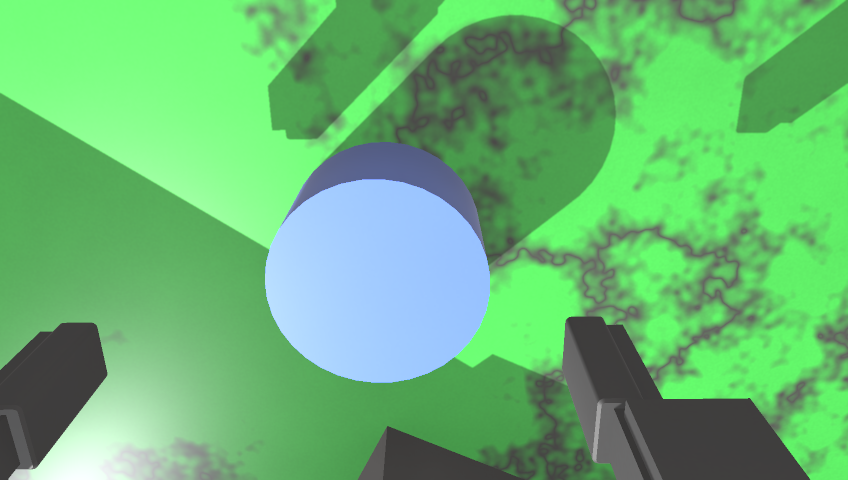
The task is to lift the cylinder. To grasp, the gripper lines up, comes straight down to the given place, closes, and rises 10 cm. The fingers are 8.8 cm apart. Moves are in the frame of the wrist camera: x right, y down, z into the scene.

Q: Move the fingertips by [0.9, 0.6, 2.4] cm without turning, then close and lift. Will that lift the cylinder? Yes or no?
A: No

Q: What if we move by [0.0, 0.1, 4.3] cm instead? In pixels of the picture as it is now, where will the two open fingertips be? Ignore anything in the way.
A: [182, 325] and [528, 321]

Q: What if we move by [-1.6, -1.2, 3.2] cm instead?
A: [98, 276] and [468, 272]
